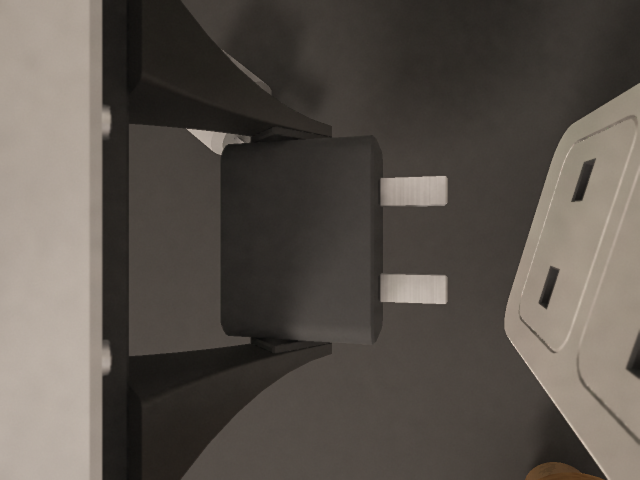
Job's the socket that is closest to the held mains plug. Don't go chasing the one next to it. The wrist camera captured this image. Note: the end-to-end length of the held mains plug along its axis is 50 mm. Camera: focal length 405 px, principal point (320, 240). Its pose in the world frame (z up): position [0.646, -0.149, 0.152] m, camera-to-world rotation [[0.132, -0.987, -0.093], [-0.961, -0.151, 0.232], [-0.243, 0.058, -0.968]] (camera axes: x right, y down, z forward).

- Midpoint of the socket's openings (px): (565, 234)
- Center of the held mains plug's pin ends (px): (447, 239)
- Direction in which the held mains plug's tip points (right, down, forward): [0.97, 0.00, -0.24]
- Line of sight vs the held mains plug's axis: 86°
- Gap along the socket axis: 21.2 mm
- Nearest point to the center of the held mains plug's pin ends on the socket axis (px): (458, 208)

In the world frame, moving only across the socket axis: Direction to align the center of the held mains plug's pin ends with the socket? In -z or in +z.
+z

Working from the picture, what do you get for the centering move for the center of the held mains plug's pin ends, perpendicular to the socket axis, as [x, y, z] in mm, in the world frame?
[7.1, -0.8, 4.8]

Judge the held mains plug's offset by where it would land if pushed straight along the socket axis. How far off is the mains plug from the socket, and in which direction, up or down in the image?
7.1 mm down

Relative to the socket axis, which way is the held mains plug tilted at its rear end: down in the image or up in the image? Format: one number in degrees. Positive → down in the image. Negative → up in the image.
15

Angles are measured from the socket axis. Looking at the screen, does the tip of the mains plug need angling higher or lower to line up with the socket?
Lower

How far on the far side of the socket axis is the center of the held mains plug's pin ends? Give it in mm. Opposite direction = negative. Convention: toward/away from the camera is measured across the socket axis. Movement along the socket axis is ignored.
4.9

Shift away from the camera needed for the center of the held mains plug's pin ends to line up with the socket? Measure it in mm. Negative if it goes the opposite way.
-4.9

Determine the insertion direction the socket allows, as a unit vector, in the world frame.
[-0.11, -0.99, 0.00]

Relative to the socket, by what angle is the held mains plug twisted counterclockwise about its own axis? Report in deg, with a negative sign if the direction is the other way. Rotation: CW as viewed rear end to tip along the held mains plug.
3

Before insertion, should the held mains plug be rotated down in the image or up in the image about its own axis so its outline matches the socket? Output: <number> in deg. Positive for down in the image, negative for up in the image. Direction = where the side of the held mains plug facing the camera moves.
3

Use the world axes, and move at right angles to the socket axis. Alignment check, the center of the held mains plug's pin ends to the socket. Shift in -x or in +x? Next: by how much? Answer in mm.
7.1 mm +x
